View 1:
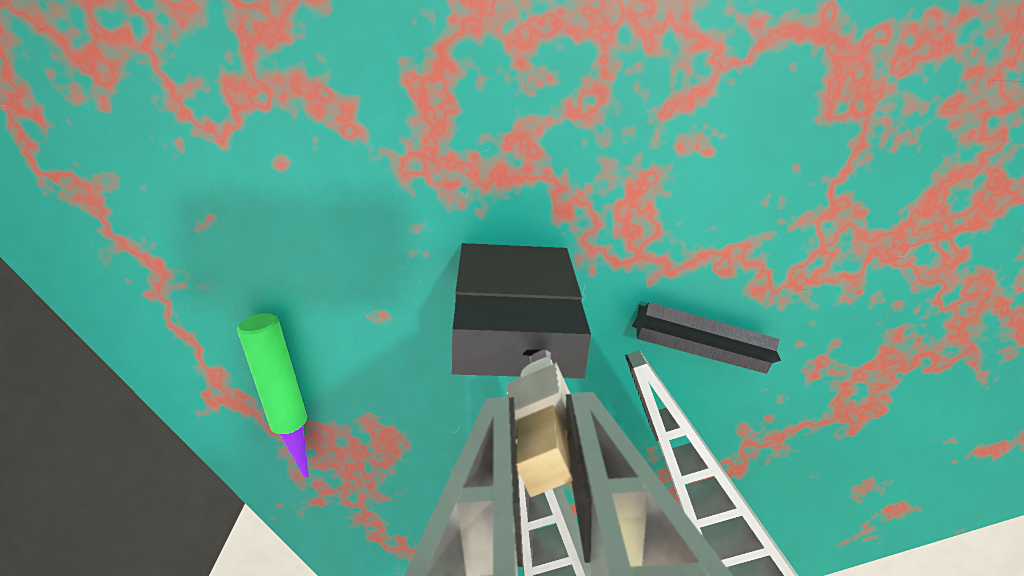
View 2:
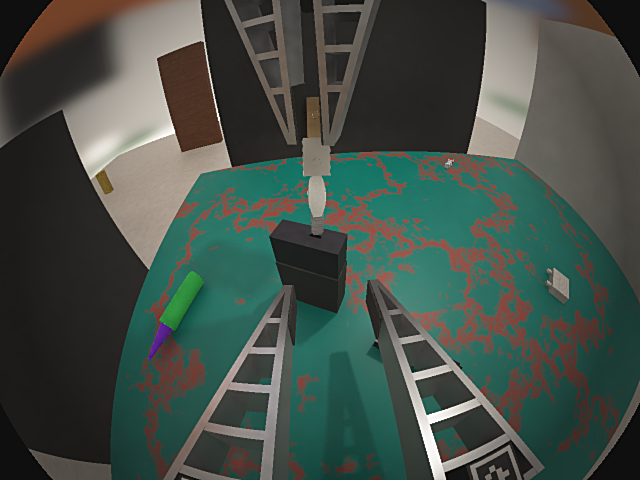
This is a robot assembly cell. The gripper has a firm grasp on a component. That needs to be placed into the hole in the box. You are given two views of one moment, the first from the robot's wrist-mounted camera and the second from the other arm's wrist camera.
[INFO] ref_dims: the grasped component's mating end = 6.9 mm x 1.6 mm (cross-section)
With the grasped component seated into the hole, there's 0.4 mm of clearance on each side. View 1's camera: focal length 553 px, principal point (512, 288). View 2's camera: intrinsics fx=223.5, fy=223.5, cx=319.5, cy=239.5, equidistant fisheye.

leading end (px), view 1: (539, 353)
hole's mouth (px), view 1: (535, 352)
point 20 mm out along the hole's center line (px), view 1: (539, 392)
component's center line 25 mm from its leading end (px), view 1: (540, 380)
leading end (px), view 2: (317, 234)
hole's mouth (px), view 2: (315, 235)
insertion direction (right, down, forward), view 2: [0.05, 0.71, 0.70]
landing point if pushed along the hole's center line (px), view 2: (317, 235)
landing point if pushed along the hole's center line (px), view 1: (538, 351)
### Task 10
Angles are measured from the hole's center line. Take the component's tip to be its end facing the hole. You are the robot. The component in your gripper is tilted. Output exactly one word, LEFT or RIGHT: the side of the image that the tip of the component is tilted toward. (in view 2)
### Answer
LEFT
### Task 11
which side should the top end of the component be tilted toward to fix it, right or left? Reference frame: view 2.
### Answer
left
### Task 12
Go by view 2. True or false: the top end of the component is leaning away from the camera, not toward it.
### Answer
True
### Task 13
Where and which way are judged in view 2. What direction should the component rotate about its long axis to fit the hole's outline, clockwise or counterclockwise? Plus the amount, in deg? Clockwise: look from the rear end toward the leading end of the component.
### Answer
28° clockwise
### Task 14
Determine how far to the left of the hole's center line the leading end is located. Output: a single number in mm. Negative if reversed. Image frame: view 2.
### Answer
-1.3
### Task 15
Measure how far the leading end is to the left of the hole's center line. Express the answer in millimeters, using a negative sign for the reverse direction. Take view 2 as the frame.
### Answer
-1.3
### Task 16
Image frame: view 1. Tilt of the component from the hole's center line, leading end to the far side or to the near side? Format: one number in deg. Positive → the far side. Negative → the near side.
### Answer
17
